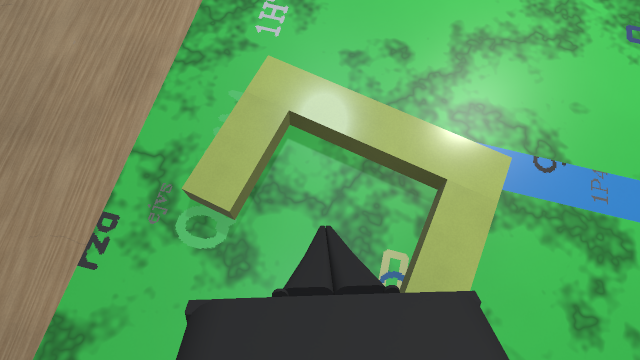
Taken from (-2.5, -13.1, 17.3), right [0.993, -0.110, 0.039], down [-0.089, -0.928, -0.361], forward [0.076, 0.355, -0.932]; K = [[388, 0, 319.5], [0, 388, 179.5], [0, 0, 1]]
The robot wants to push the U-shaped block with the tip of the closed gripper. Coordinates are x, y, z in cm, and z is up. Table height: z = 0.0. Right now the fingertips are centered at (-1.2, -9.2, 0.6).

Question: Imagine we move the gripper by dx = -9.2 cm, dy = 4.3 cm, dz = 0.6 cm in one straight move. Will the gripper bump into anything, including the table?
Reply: Yes

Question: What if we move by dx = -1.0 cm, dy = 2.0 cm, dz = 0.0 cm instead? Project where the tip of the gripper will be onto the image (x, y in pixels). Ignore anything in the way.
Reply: (297, 191)

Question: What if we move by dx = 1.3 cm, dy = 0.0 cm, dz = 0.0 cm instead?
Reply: (353, 230)
